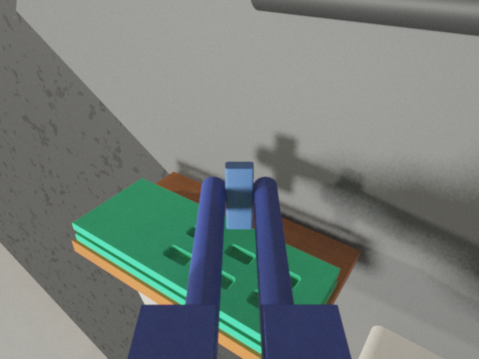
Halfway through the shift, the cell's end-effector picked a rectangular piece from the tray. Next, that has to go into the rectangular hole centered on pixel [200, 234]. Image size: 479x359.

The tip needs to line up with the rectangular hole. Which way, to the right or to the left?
Left
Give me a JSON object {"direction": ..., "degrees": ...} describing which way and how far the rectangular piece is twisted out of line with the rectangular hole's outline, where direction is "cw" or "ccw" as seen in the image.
{"direction": "ccw", "degrees": 33}
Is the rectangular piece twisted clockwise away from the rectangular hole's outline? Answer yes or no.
No
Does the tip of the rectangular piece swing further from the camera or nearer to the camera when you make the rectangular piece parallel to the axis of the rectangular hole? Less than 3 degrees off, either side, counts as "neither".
neither
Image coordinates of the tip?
[239, 224]
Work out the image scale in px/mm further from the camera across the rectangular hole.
1.5
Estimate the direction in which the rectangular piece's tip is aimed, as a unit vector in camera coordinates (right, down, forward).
[0.00, 0.83, 0.55]
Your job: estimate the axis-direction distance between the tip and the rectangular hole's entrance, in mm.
7 mm
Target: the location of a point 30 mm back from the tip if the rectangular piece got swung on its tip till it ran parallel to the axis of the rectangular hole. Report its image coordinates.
[241, 167]
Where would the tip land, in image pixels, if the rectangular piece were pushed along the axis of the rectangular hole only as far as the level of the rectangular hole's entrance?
[239, 236]
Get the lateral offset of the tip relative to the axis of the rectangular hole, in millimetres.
17 mm
